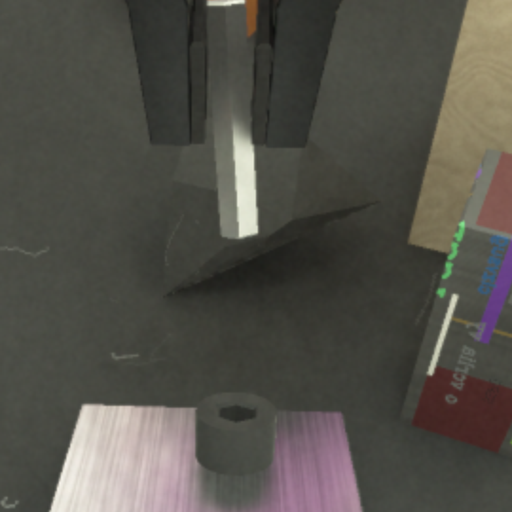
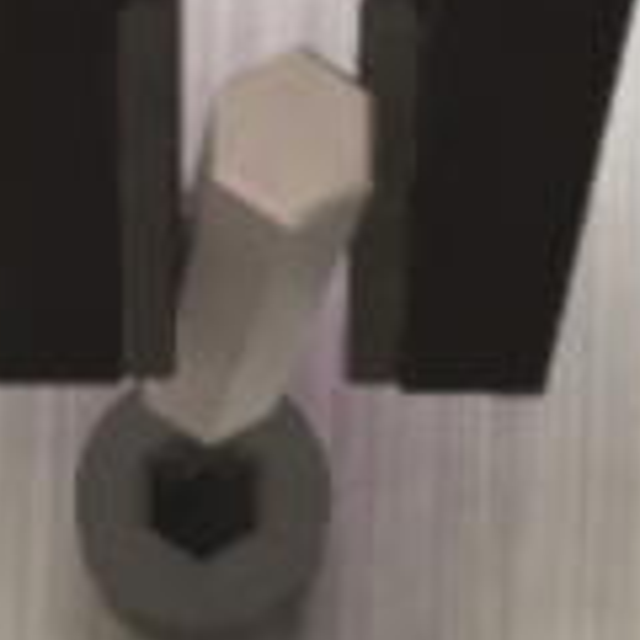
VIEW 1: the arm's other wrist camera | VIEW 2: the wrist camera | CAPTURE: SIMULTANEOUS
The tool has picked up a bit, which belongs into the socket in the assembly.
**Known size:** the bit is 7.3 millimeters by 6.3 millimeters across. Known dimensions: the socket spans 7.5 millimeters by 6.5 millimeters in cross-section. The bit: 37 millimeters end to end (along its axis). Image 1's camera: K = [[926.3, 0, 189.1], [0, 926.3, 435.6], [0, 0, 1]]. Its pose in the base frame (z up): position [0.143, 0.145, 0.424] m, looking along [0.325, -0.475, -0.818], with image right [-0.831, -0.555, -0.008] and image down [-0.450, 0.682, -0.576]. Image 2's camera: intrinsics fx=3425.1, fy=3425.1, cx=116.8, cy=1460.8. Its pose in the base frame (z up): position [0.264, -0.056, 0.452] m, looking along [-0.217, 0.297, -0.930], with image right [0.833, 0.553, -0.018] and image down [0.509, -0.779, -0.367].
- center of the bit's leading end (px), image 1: (239, 233)
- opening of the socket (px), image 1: (236, 410)
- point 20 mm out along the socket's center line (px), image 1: (240, 313)
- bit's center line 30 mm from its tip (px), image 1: (228, 48)
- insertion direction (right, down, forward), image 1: [-0.01, 0.86, 0.50]
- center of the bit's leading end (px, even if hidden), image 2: (209, 374)
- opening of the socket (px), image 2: (202, 496)
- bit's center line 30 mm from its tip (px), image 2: (277, 187)
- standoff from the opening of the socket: 34.2 mm
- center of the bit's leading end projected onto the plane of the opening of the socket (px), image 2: (213, 523)
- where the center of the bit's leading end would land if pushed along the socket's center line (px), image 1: (232, 406)

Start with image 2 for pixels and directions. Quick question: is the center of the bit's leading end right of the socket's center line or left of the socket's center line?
right

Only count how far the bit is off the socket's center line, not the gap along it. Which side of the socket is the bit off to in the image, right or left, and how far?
Right, 0.7 mm

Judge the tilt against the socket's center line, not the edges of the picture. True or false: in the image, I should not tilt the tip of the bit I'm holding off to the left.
True

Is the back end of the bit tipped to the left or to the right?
right

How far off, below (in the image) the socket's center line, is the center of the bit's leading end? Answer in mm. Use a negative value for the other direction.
+1.6

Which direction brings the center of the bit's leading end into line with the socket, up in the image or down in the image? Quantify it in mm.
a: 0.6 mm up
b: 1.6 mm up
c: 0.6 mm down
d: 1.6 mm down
b

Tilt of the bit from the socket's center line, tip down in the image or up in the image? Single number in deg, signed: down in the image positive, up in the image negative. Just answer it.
-0.2

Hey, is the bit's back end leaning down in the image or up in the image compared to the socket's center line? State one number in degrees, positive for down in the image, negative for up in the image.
+0.2

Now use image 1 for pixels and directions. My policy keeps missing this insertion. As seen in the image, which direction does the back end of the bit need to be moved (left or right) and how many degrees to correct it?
Right, 5.7 degrees

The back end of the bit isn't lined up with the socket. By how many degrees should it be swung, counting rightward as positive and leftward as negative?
+5.7°
